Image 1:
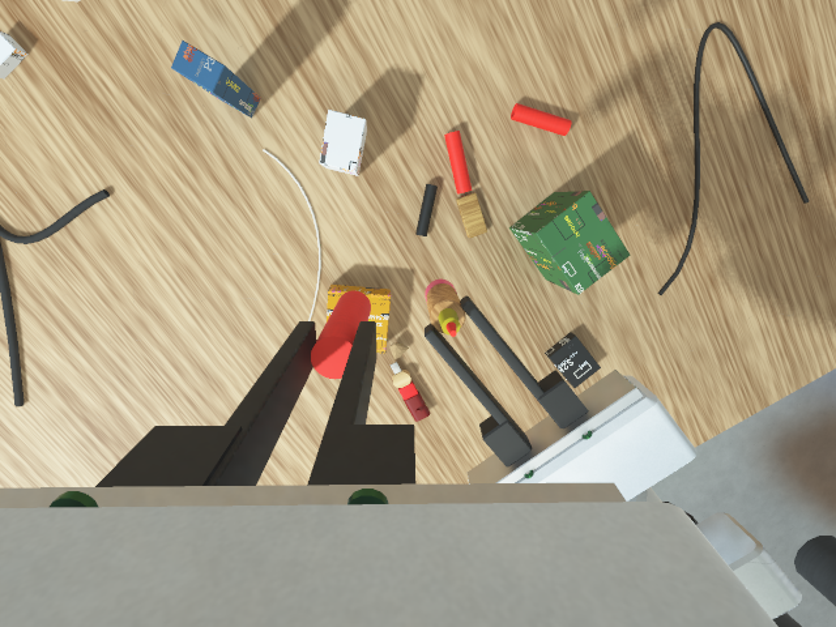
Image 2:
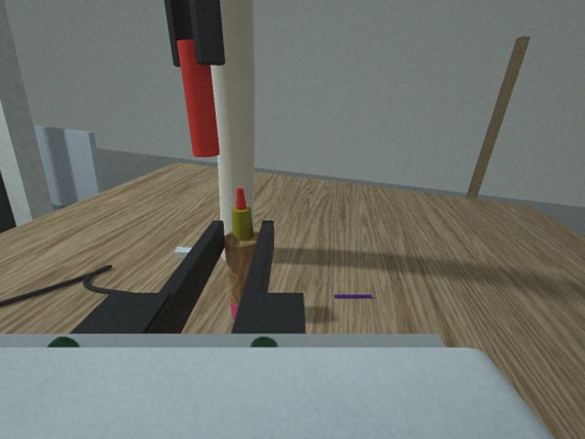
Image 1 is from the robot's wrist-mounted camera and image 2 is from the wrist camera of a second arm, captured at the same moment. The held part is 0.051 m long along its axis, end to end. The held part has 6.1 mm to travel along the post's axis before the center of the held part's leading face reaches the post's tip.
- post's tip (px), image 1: (453, 333)
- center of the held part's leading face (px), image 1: (354, 306)
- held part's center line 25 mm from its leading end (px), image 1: (346, 327)
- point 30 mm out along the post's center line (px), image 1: (462, 362)
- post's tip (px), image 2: (239, 188)
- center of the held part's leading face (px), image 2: (206, 154)
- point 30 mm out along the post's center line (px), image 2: (234, 111)
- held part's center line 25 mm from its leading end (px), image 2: (200, 103)
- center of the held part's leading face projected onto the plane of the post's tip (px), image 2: (207, 166)
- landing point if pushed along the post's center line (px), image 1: (355, 302)
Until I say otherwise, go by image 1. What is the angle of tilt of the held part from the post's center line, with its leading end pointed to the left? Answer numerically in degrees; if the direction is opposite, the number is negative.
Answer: -1
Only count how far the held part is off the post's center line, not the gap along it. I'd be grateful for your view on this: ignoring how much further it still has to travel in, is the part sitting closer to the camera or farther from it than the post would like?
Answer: closer
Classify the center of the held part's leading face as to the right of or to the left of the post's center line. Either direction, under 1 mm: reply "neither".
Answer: left
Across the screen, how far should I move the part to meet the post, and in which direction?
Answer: 40.8 mm to the right
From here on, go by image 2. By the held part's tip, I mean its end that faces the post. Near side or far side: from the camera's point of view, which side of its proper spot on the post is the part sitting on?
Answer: Far side
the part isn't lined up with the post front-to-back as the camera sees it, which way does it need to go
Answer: forward, toward the camera
